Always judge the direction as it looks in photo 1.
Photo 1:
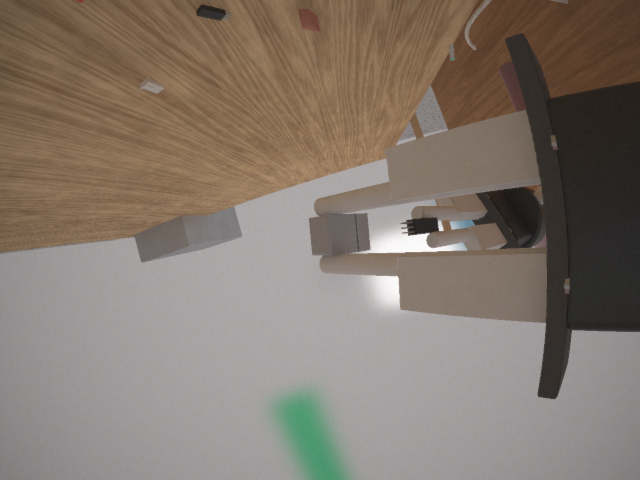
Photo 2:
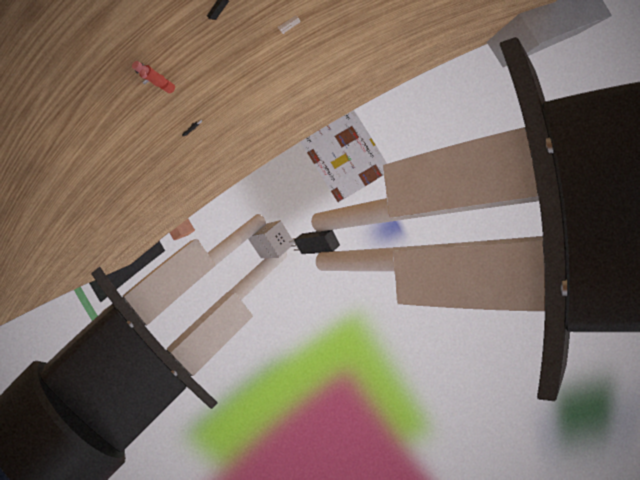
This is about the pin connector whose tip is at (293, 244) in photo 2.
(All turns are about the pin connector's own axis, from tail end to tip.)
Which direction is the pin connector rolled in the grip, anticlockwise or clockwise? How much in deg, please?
28 degrees clockwise
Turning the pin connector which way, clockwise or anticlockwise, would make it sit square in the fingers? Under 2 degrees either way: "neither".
anticlockwise
